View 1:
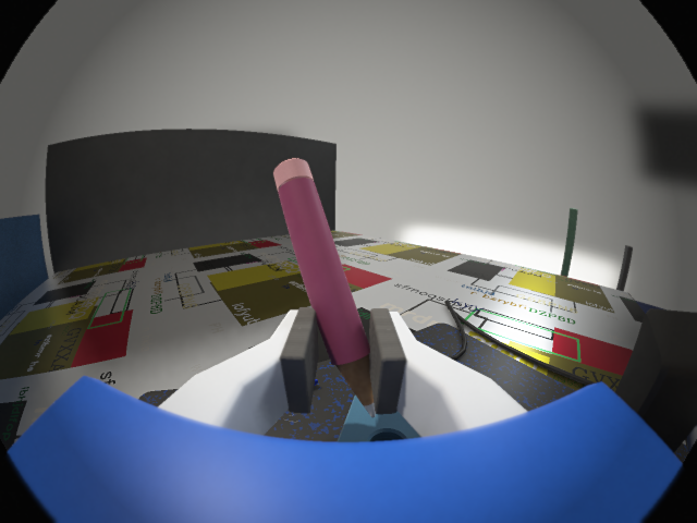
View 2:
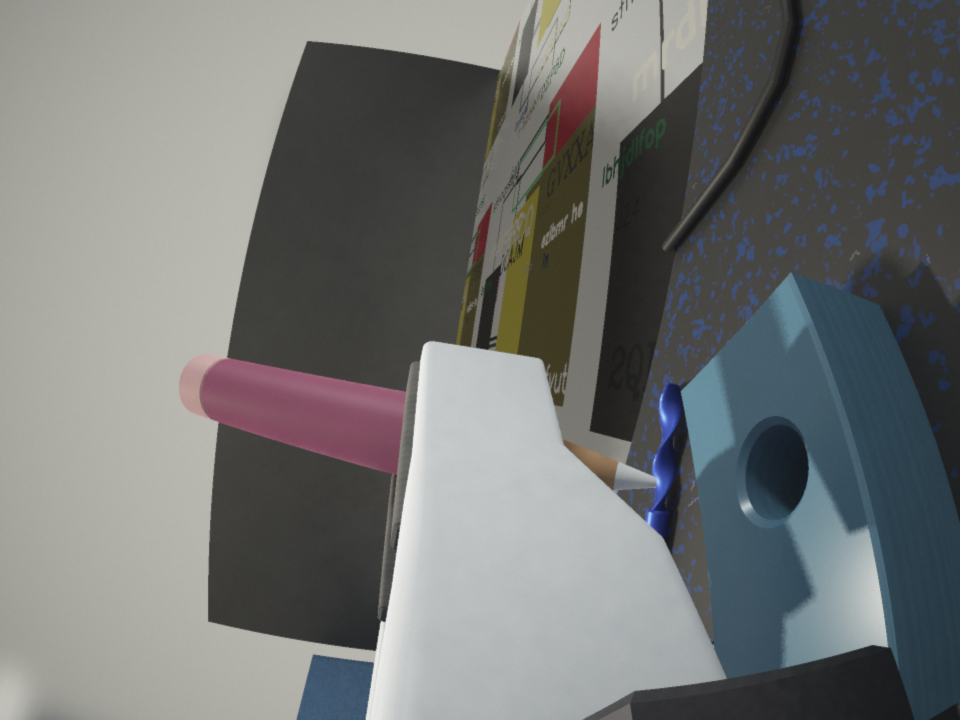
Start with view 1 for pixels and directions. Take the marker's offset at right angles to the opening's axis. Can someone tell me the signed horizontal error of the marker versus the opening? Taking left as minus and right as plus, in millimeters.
-8.0 mm
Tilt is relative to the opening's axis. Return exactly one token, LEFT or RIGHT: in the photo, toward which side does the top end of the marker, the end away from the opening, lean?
LEFT
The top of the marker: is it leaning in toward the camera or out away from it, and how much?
Out away from the camera, 19 degrees
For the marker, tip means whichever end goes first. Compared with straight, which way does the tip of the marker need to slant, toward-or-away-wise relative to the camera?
Away from the camera
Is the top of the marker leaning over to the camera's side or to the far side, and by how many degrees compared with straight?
To the far side, 19 degrees.
